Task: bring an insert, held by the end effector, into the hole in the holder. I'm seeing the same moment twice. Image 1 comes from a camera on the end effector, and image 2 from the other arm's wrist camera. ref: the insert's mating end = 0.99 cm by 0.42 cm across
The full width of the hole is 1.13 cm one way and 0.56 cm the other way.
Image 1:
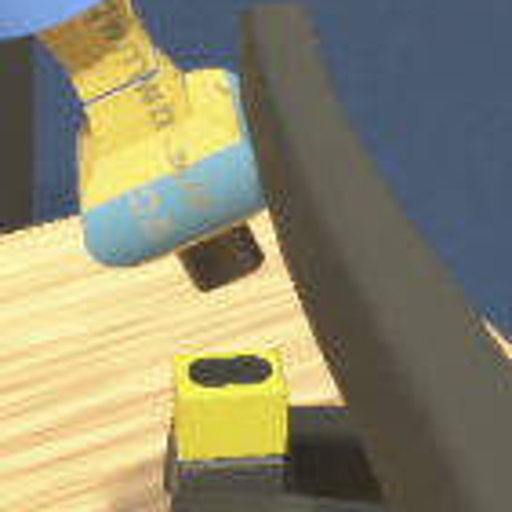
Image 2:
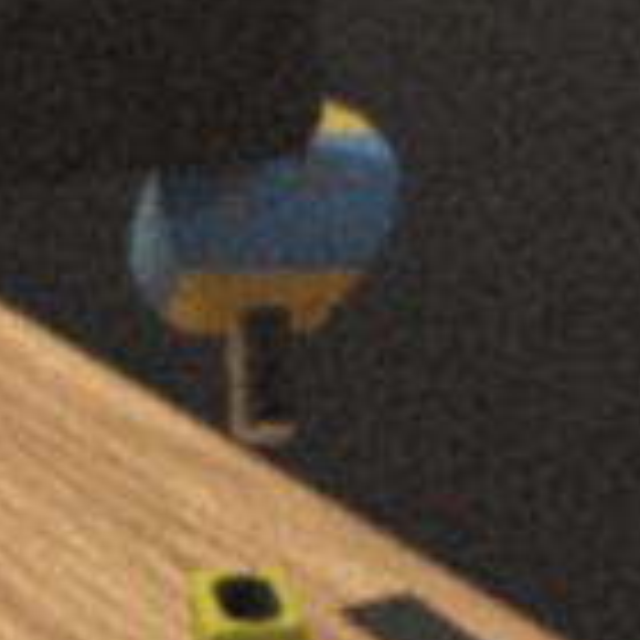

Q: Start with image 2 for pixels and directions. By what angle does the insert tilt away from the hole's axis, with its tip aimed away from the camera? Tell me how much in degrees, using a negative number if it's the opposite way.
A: -25
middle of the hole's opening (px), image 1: (229, 370)
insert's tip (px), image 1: (230, 272)
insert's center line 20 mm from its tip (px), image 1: (163, 151)
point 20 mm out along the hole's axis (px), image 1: (233, 244)
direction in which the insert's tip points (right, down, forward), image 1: [0.42, 0.81, 0.42]
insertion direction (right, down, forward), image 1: [-0.01, 0.89, 0.45]
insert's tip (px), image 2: (264, 433)
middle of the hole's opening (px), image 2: (246, 598)
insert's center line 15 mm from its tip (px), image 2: (257, 252)
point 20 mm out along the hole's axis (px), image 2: (245, 370)
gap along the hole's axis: 14.5 mm
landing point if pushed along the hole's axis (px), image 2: (264, 596)
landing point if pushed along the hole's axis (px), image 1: (227, 362)

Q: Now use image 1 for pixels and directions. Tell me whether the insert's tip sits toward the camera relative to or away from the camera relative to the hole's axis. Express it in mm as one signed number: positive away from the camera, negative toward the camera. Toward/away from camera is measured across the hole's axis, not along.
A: 1.5

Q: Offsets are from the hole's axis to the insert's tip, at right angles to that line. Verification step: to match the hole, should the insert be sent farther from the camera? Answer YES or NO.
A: NO
